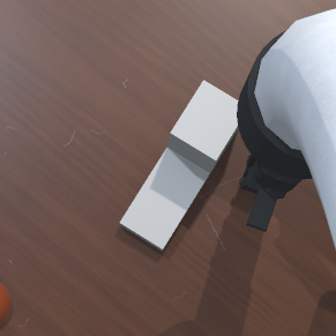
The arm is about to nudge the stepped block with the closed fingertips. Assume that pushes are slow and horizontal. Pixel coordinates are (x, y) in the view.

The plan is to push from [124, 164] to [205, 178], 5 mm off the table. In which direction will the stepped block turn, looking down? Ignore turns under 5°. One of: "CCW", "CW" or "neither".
CCW
